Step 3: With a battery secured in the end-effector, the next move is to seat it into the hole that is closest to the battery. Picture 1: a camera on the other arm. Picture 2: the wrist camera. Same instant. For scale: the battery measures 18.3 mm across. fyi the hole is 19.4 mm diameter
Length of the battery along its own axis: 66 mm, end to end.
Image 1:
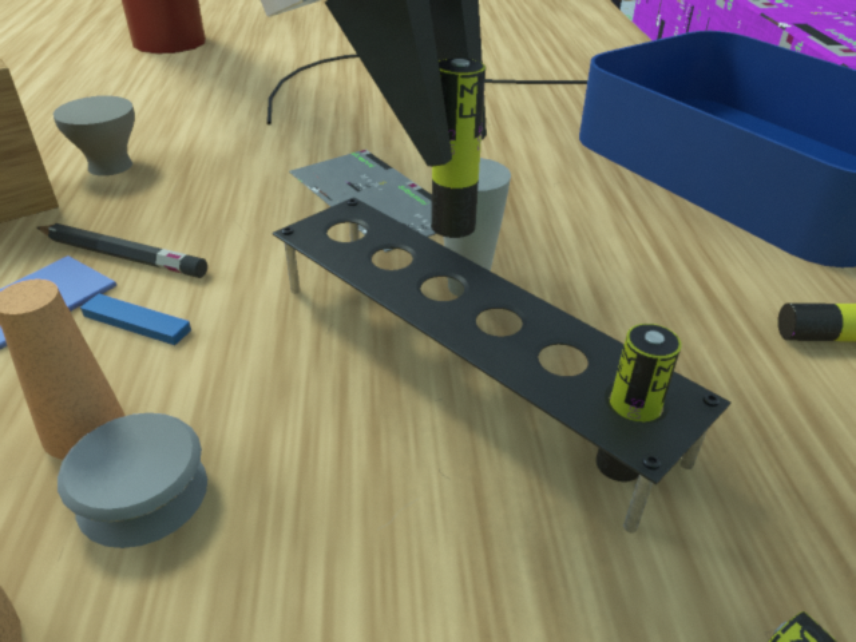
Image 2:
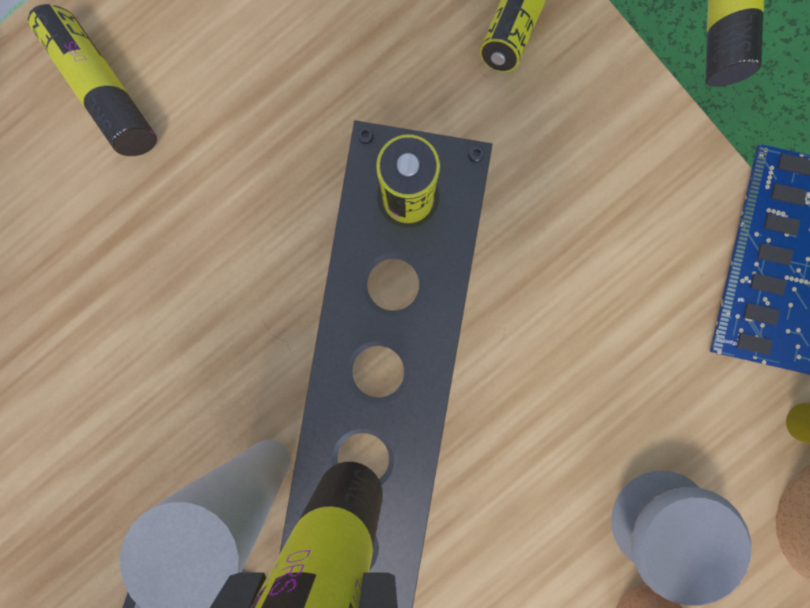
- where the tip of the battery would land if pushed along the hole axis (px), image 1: [450, 291]
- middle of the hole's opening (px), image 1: [442, 286]
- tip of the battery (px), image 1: [453, 227]
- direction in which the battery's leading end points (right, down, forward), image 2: [0.04, -0.02, 1.00]
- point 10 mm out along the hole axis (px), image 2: [359, 472]
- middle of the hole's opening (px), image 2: [362, 460]
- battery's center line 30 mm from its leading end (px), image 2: [320, 576]
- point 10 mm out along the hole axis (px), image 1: [443, 267]
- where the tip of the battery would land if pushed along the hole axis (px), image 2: [364, 447]
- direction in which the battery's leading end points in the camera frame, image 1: [-0.02, 0.80, 0.60]

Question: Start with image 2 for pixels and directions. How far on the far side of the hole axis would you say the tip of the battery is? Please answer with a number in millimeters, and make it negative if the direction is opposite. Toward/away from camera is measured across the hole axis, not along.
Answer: -5

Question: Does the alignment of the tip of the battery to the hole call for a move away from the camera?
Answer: yes
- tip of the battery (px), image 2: [350, 493]
